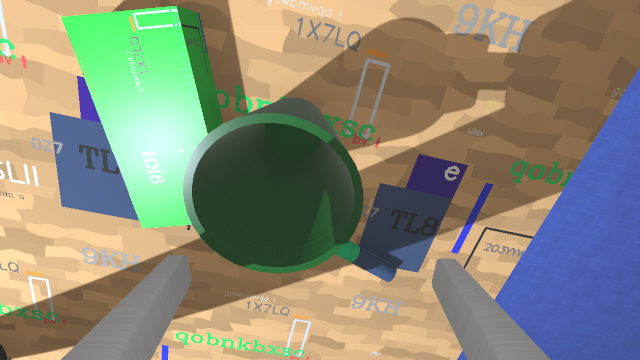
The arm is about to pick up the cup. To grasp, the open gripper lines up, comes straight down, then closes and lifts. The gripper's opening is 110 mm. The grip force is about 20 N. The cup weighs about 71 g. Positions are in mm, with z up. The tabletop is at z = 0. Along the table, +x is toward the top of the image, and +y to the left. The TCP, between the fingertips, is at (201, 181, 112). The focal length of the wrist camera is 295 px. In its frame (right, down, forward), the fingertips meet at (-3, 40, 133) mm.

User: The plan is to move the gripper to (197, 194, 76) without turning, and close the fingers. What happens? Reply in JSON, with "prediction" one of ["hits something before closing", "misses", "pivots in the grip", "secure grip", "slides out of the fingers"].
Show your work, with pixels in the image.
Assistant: Open fingertips: (193, 231) and (387, 233)
Their height above the table: 76 mm
Way in: clear.
The fingers overlap it by 37 mm from their tips.
They meet a corner or a slope.
That's too steep for friction to hold.
Answer: {"prediction": "slides out of the fingers"}

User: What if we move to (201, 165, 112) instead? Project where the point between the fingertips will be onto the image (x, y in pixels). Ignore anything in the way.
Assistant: (346, 269)

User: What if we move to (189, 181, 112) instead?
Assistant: (313, 290)

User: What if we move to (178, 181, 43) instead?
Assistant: (314, 228)

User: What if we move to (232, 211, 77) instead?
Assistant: (254, 176)

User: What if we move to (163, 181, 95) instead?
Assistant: (313, 304)

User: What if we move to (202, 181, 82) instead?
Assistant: (313, 229)
